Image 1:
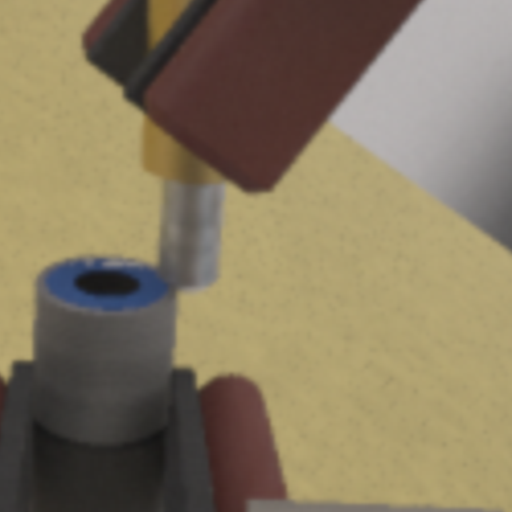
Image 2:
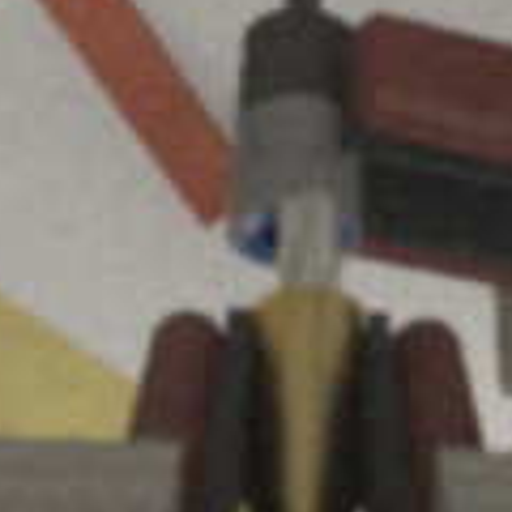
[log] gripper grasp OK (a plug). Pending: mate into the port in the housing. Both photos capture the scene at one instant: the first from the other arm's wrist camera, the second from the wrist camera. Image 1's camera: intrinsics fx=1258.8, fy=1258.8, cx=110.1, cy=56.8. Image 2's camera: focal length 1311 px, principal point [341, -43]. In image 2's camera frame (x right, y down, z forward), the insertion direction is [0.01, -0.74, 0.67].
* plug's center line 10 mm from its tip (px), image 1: [194, 176]
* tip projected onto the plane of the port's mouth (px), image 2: [311, 198]
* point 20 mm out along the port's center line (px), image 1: [117, 64]
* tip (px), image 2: [311, 200]
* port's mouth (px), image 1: [107, 283]
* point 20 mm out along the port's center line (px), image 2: [285, 447]
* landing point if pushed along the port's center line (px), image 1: [186, 284]
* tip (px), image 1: [187, 283]
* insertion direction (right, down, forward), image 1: [-0.05, 0.97, 0.24]
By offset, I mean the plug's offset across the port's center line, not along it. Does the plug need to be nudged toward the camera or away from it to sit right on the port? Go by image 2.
Away from it
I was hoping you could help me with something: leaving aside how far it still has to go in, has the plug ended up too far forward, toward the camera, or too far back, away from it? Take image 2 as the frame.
forward
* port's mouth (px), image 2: [293, 237]
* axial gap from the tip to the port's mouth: 0.2 mm
